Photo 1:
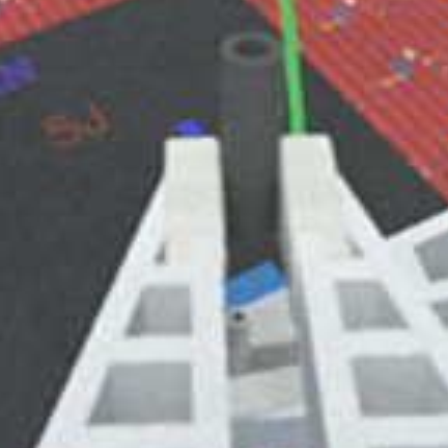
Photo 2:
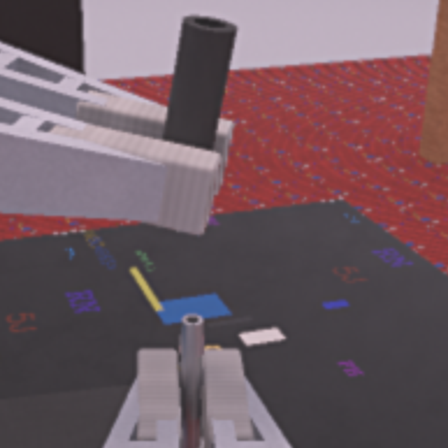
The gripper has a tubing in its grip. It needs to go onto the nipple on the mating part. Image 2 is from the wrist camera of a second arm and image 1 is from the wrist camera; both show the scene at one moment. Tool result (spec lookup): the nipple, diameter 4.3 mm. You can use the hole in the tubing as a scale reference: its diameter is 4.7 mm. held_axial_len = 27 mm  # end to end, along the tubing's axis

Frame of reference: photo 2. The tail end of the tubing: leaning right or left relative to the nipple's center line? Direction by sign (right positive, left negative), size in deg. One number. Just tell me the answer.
+9
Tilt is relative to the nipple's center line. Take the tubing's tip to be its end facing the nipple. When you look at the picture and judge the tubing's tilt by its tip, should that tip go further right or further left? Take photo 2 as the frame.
The tip should go further right.
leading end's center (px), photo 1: (249, 226)
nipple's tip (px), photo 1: (237, 316)
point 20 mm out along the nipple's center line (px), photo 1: (242, 218)
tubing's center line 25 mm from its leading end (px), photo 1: (252, 60)
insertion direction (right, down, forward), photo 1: [-0.03, 0.81, 0.59]
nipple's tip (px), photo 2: (192, 319)
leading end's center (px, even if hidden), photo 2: (177, 199)
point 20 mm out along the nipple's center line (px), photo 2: (196, 207)
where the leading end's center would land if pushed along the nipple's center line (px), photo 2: (175, 320)
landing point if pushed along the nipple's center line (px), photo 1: (244, 332)
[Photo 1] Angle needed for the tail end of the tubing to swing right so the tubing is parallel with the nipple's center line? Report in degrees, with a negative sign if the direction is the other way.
+2
